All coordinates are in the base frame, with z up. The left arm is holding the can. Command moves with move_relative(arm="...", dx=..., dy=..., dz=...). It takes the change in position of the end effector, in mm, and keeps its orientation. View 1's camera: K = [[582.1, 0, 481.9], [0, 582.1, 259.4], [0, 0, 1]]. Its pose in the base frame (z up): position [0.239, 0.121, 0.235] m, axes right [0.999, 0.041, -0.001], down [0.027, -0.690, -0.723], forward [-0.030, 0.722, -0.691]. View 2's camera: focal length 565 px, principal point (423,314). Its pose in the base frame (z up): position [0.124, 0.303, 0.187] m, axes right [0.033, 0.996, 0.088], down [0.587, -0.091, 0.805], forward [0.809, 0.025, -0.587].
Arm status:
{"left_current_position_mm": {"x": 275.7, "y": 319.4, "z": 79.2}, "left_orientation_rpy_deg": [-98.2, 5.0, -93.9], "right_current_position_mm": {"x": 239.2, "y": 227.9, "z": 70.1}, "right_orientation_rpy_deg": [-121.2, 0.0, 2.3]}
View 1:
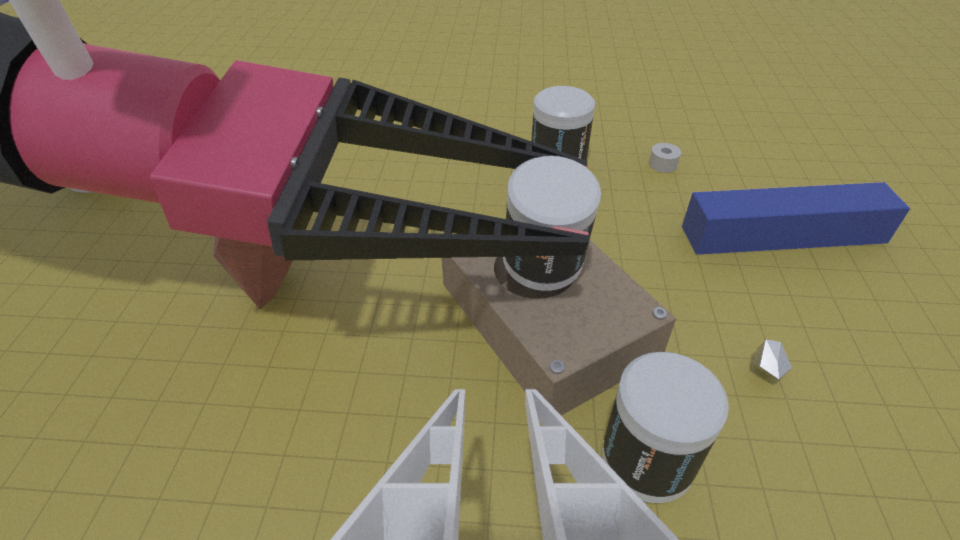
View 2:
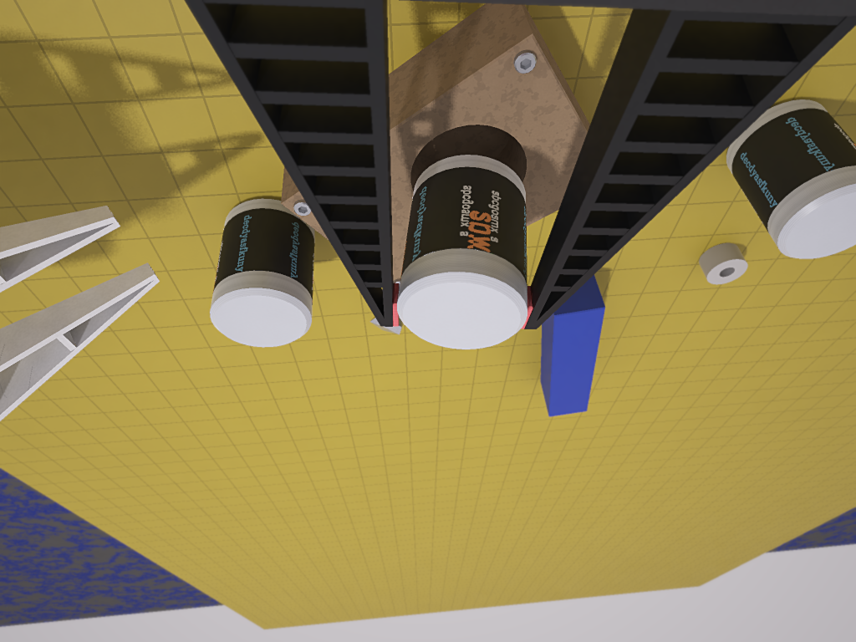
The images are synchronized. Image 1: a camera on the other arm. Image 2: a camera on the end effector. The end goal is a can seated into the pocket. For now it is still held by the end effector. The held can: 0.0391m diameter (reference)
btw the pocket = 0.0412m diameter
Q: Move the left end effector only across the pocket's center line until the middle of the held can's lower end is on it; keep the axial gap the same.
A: move_relative(arm="left", dx=-3.3, dy=0.6, dz=0.0)
